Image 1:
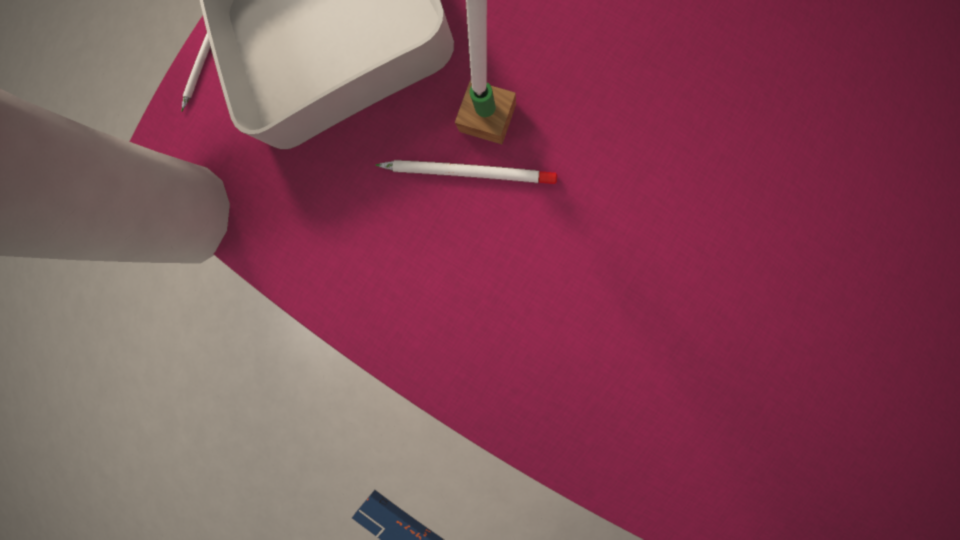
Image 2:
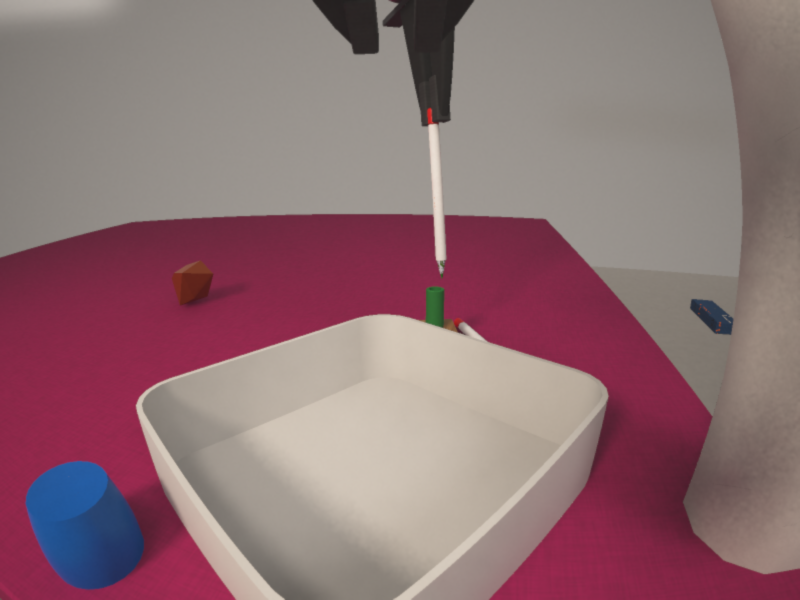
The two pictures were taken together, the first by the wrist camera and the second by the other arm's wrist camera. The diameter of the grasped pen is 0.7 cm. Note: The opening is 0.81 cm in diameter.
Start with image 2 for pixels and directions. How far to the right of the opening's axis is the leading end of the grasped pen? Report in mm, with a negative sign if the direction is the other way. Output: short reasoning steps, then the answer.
Leading end at [441, 278], opening at [435, 288]
Gap along the axis ≈ 6.9 mm
Pushed straight in, it lands at [441, 288]
Its miss has a component of 6.6 px to the right
Scale that way ≈ 1.49 px/mm
Offset = 6.6 / 1.49 = 4.4 mm
Answer: 4.4
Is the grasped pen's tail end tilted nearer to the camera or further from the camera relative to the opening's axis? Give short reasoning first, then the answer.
If it were straight, the grasped pen would be seen about 75° from end-on
It's seen about 79° from end-on
Its tail end leans 79 - 75 = 4° further from the camera, so its leading end points nearer to the camera
Answer: Further
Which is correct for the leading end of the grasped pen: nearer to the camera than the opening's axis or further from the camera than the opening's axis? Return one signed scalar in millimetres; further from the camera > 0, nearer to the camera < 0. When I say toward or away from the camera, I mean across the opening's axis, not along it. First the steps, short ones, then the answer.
Image 2: leading end at [441, 278], opening at [435, 288]
Image 1: leading end at [479, 95], opening at [480, 91]
Let g be the gap along the axis, d the offset away from image 2's camera, and s the offset to the right in image 2
s ≈ 4.5 mm
In image 2 it looks 7.2 mm out along the axis: 0.96 g + 0.27 d = 7.2
In image 1 it looks -1.3 mm across the axis (right is positive): 0.77 d - 0.64 s = -1.3
Solving: g = 6.9 mm, d = 2.1 mm
Answer: 2.1
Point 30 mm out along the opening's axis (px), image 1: [475, 69]
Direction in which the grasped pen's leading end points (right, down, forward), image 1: [0.01, 0.01, 1.00]
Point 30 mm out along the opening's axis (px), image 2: [435, 244]
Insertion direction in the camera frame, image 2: [0.01, 0.95, 0.30]
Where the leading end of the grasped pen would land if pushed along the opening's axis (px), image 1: [480, 99]
